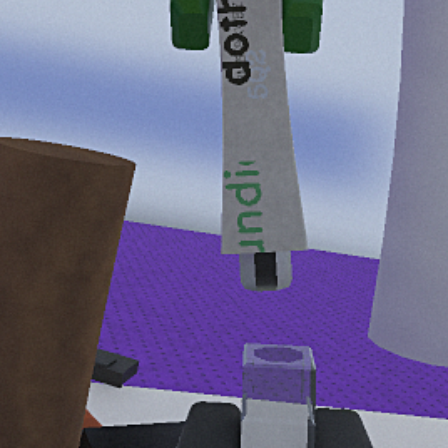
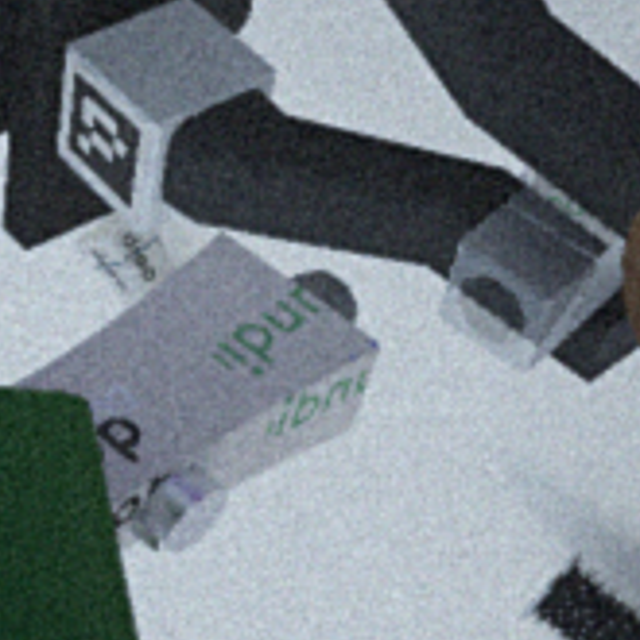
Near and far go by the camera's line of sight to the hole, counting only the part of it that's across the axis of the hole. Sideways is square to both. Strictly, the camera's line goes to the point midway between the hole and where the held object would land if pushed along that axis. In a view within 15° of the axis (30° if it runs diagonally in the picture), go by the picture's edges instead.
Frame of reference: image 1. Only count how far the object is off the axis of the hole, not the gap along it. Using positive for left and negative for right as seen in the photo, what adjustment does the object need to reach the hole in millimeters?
-1.8 mm
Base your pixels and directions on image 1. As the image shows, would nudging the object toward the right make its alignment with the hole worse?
No
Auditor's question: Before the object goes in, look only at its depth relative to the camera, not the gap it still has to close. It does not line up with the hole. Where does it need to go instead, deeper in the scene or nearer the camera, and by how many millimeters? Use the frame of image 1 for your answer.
Deeper in the scene, 9.0 mm
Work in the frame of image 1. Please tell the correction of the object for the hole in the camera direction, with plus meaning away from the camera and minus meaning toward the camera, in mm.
+9.0 mm
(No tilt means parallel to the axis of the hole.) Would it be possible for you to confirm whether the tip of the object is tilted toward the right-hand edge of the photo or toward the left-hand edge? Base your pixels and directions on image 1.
It is tilted toward the right-hand edge.
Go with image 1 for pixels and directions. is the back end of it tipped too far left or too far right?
left
